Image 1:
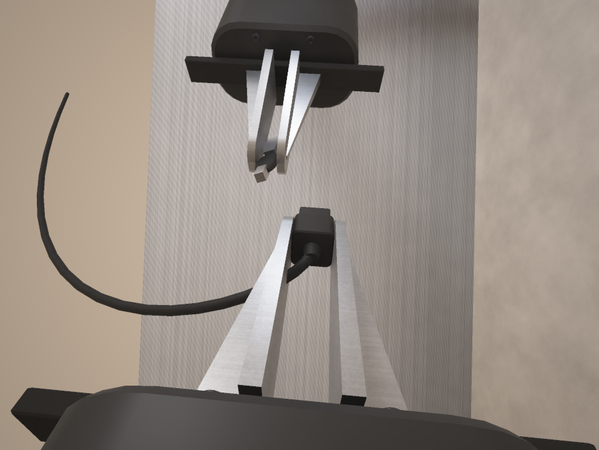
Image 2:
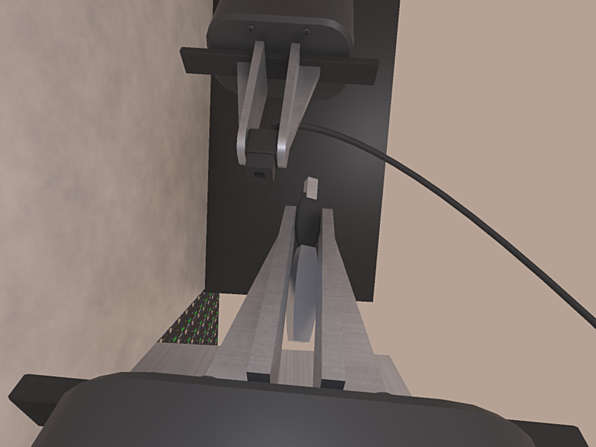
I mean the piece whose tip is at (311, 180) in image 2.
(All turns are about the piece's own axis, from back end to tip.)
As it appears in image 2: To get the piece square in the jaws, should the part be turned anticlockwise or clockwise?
anticlockwise
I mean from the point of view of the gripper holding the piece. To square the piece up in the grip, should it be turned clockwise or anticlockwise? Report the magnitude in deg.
anticlockwise, 20°
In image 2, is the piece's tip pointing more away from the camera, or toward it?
away
